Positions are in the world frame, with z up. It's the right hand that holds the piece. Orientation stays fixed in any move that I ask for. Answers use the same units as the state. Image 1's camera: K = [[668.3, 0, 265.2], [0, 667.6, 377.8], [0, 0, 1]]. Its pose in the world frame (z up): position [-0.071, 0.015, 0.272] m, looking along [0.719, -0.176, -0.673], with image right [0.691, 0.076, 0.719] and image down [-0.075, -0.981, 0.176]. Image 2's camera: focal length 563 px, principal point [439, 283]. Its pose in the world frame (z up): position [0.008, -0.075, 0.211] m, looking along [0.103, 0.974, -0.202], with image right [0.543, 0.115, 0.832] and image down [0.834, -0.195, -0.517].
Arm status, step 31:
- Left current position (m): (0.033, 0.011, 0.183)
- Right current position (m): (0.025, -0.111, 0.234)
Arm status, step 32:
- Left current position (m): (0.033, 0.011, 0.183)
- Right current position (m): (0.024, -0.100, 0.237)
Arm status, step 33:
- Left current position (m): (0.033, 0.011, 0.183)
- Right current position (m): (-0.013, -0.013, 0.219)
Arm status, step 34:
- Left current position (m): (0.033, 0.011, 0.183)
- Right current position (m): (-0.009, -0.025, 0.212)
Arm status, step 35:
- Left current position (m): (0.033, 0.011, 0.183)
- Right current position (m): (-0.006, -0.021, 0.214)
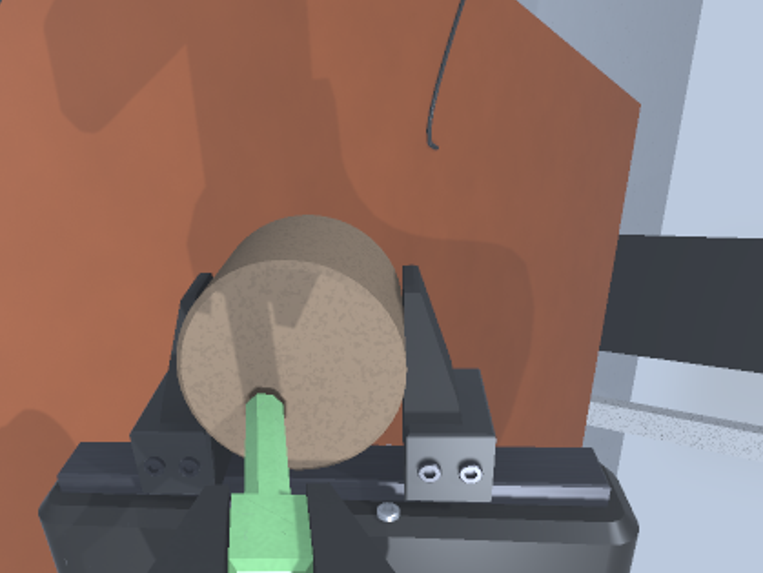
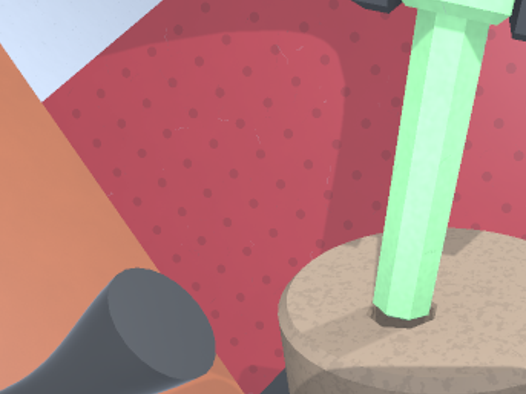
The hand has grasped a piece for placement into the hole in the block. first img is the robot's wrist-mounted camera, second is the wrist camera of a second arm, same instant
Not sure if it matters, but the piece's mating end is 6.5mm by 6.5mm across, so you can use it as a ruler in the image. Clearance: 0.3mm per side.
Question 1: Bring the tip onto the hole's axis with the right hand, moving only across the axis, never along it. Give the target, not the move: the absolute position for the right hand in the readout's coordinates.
(-0.006, -0.021, 0.214)
